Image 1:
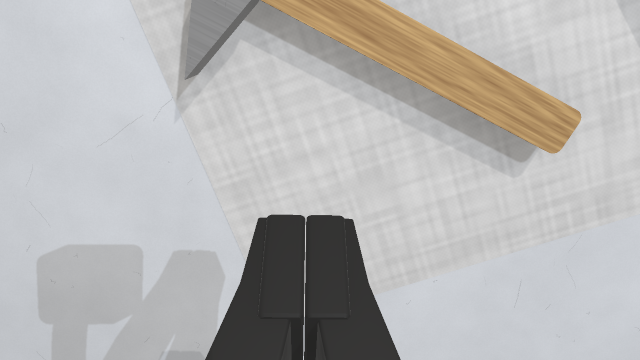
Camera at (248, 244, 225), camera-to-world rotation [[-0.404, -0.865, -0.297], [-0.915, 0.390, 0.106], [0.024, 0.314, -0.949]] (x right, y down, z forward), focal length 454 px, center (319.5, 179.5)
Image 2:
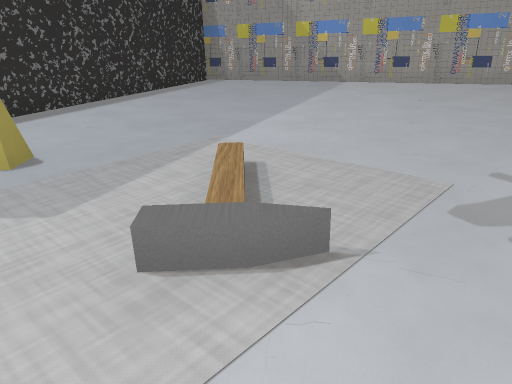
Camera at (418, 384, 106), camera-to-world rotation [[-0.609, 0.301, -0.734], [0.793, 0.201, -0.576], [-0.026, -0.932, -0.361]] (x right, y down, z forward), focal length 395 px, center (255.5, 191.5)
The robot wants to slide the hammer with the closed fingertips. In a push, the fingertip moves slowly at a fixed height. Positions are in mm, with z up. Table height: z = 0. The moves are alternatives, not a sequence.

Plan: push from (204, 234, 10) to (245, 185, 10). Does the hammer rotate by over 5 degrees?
Yes.

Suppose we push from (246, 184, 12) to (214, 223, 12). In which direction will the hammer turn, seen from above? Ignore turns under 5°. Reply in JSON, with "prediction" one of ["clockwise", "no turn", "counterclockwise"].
{"prediction": "clockwise"}

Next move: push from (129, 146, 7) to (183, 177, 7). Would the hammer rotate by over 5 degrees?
No.
